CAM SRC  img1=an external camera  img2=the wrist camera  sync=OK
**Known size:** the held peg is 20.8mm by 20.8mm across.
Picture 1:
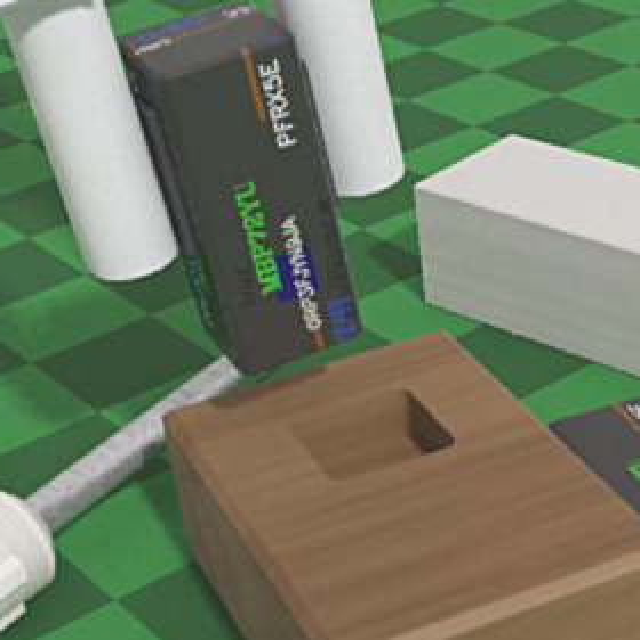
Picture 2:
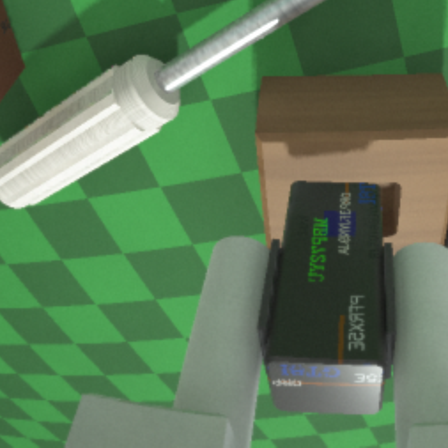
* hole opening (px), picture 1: (370, 433)
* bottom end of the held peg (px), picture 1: (283, 331)
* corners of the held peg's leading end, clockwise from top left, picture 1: (206, 329), (316, 288), (362, 334), (247, 378)
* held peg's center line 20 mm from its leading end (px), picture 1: (252, 217)
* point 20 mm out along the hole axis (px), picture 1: (355, 320)
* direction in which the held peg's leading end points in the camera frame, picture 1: [0.16, 0.79, 0.60]
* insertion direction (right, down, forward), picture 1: [0.07, 0.81, 0.58]
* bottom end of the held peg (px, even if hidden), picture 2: (336, 212)
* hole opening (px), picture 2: (360, 212)
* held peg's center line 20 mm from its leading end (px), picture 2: (332, 276)
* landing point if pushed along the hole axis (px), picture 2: (333, 174)
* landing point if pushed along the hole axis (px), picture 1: (295, 407)
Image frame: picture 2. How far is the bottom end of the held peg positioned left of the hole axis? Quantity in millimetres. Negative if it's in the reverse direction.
6
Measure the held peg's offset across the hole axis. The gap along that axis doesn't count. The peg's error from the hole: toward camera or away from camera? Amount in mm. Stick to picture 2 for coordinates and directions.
Toward camera, 15 mm.
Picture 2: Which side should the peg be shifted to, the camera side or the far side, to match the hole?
The far side, 15 mm.
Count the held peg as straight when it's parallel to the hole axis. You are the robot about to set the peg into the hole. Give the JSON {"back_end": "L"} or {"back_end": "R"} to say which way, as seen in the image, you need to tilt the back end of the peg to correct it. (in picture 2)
{"back_end": "R"}
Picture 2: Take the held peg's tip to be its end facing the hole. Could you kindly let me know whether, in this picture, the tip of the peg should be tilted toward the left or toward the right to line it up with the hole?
The tip should be tilted toward the left.
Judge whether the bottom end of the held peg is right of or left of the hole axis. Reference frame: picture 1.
left
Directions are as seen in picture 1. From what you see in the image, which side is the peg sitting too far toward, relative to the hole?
The left
